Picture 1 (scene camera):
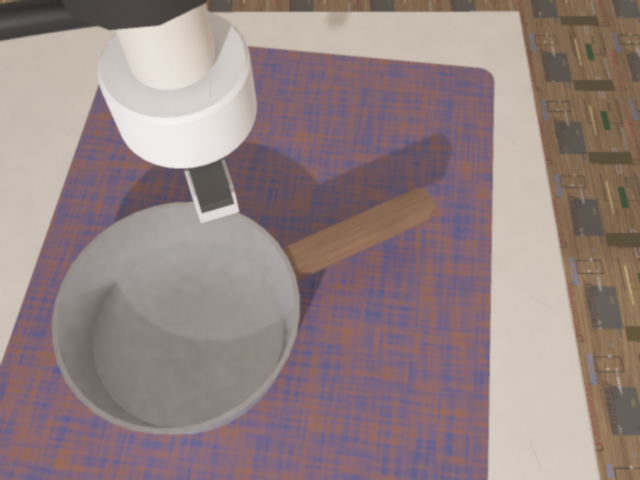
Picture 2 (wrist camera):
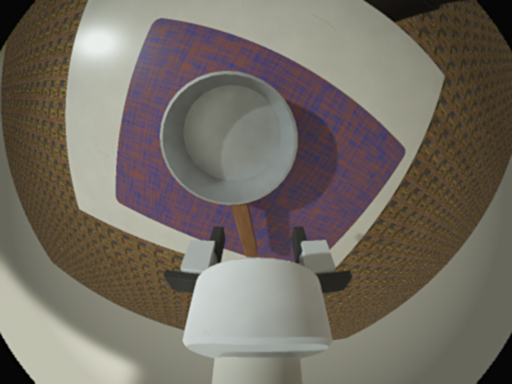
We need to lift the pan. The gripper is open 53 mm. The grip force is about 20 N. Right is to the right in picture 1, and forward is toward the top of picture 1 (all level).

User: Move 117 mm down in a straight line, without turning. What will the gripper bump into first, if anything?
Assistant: The pan
